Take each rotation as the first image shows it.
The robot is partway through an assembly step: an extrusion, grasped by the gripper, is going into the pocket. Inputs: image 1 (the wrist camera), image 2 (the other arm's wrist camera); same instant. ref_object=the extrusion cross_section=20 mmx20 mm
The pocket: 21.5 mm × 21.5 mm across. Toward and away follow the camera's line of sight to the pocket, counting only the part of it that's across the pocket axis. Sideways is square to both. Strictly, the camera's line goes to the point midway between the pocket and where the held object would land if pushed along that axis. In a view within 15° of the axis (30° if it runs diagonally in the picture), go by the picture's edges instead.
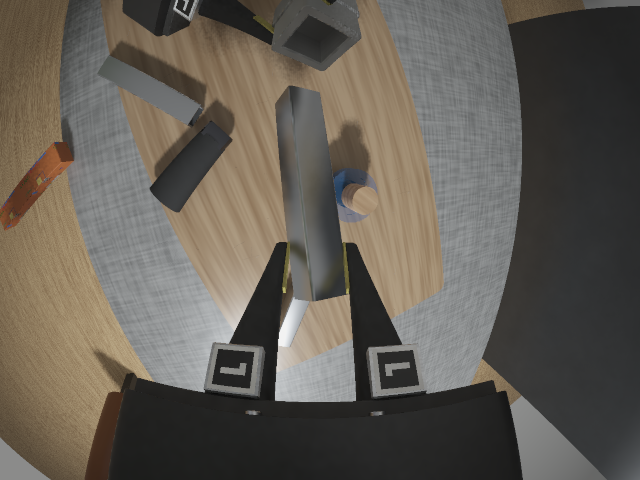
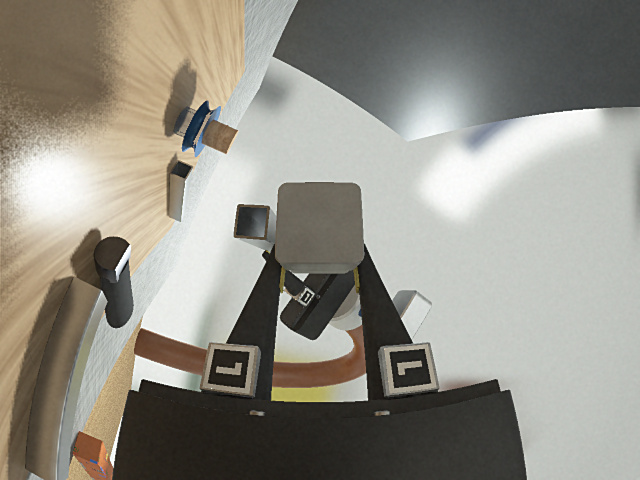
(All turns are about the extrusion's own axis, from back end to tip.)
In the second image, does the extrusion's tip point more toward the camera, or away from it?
toward
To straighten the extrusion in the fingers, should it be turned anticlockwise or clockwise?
anticlockwise
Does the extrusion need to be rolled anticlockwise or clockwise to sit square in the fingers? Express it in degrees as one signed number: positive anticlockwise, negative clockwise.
31
